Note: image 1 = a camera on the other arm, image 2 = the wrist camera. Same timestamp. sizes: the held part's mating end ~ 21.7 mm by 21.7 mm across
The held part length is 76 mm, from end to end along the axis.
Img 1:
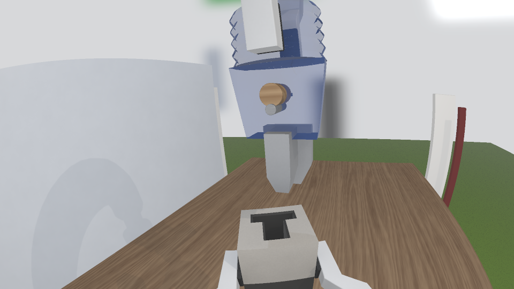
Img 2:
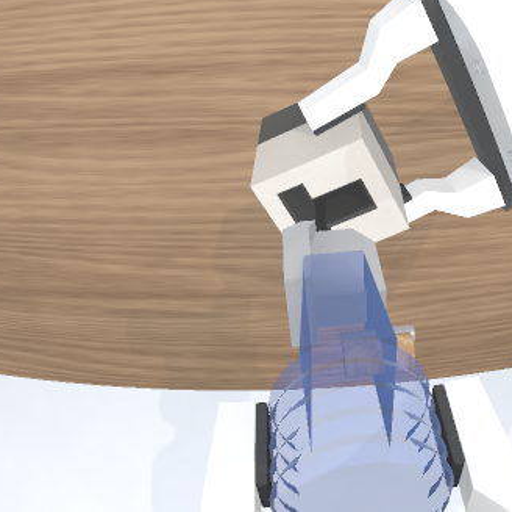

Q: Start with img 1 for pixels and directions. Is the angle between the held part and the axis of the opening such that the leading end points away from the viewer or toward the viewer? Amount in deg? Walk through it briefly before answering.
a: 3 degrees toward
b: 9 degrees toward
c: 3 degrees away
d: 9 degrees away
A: If it were straight, the held part would be seen about 66° from end-on
It's seen about 63° from end-on
Its back end leans 66 - 63 = 3° toward the viewer, so its leading end points away from the viewer
Answer: c
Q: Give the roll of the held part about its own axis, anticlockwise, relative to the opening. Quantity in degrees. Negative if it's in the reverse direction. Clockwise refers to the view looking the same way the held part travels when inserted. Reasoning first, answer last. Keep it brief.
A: Across its leading end, its midline runs from (272, 184) to (299, 186)
Matched to the opening, that would run from (271, 187) to (299, 184)
So it's rolled about 24° clockwise
Answer: -24
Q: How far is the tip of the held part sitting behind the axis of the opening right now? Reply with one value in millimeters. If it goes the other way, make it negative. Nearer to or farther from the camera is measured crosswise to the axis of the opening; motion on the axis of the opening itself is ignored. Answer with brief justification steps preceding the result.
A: Img 1: leading end at (285, 185), opening at (274, 224)
Img 2: leading end at (327, 239), opening at (332, 209)
Let g be the gap along the axis, d the offset away from img 1's camera, and s the offset to the right in img 1
s ≈ 6.2 mm
In img 1 it looks 17.3 mm out along the axis: 0.82 g + 0.57 d - 0.02 s = 17.3
In img 2 it looks -1.5 mm across the axis (right is positive): -0.95 d - 0.3 s = -1.5
Solving: g = 21.5 mm, d = -0.4 mm
Answer: -0.4
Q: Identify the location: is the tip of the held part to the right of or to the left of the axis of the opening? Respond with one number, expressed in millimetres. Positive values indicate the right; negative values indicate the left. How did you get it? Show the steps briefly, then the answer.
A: Leading end at (285, 185), opening at (274, 224)
Gap along the axis ≈ 21.5 mm
Pushed straight in, it lands at (286, 224)
Its miss has a component of 12.4 px to the right
Scale that way ≈ 2.0 px/mm
Offset = 12.4 / 2.0 = 6.2 mm
Answer: 6.2
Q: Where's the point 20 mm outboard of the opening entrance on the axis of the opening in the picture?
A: (272, 189)
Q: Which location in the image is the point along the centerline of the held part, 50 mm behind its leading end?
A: (279, 71)
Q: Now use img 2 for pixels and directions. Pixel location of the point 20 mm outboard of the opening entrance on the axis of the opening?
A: (334, 252)
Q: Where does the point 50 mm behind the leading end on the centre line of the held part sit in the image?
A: (348, 394)
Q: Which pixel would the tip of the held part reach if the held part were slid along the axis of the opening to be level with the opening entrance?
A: (326, 192)
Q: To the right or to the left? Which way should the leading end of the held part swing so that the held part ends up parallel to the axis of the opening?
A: right
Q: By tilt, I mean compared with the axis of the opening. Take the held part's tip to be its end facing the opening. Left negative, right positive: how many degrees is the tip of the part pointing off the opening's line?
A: -4°
